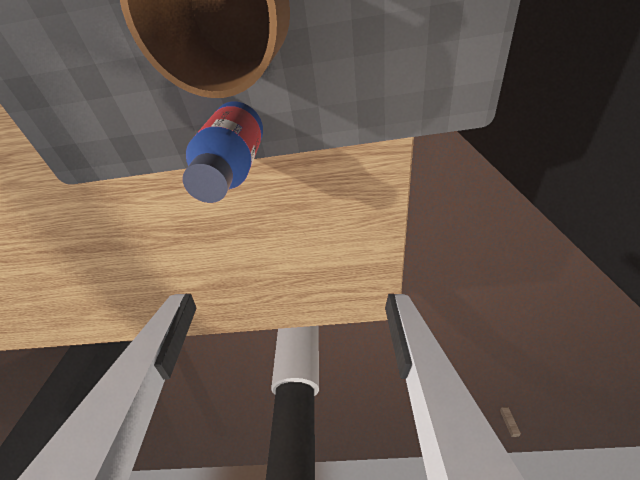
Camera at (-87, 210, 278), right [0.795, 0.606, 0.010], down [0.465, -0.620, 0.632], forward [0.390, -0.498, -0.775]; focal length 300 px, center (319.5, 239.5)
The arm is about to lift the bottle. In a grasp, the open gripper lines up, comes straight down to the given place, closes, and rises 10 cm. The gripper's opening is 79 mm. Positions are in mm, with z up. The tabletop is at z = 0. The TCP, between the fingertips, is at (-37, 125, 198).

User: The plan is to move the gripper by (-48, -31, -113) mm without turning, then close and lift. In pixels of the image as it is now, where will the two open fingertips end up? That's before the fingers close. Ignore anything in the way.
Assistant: (162, 168) and (276, 169)

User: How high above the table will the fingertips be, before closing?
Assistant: 85 mm

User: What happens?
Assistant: It's held firmly, and lifts cleanly.
